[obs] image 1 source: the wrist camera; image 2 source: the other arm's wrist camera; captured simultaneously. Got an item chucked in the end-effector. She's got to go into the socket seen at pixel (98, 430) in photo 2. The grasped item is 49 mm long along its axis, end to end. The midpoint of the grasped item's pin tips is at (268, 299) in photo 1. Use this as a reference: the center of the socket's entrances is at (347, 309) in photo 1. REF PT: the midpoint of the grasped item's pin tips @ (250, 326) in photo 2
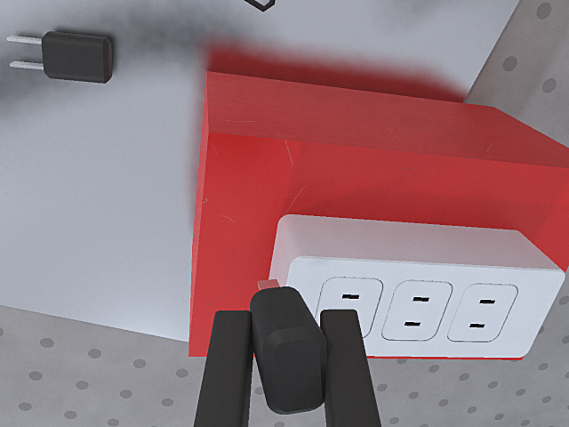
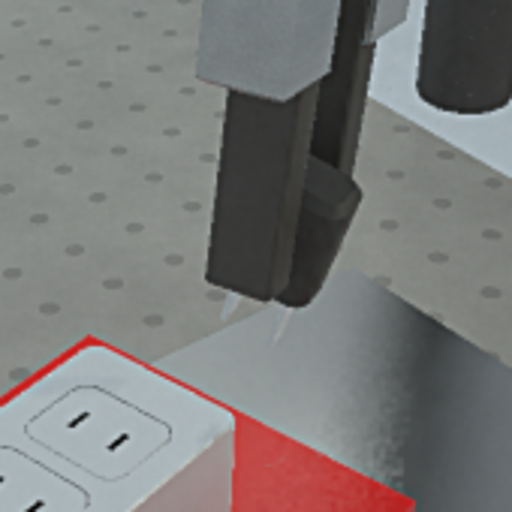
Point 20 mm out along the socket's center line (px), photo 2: (95, 365)
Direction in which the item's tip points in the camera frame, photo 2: [-0.18, 0.63, 0.76]
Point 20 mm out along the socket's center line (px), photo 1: (361, 345)
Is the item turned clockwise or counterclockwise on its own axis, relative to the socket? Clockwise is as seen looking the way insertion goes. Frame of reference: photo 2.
Counterclockwise
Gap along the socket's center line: 18.3 mm
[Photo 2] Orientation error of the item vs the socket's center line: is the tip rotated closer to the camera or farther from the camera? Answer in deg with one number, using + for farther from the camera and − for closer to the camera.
+10
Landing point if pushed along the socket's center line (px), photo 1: (262, 268)
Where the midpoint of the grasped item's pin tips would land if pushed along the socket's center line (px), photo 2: (247, 385)
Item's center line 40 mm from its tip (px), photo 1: (291, 358)
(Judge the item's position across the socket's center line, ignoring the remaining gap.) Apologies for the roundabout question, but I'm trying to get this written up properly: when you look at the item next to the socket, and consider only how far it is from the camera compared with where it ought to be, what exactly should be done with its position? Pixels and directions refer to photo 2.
Move it closer to the camera
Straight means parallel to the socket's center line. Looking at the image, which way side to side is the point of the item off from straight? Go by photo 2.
Left
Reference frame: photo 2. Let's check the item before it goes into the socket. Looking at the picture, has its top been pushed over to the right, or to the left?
Right
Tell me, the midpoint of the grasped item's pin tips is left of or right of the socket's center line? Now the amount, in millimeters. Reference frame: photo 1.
Left, 26.2 mm
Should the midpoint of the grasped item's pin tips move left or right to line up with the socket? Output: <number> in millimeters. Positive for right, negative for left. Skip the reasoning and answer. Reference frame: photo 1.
+26.2
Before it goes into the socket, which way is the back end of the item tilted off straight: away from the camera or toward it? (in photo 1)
The back end is tilted 15° toward the camera.
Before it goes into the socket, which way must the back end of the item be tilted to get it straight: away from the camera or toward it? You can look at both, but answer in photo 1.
The back end must be tilted 15° away from the camera.
